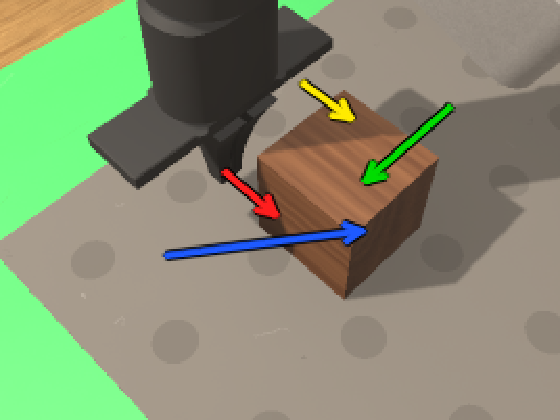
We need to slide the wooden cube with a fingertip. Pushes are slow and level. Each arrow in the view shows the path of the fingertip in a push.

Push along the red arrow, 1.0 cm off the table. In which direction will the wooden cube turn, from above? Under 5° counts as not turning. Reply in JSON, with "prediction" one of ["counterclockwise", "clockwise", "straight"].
{"prediction": "counterclockwise"}
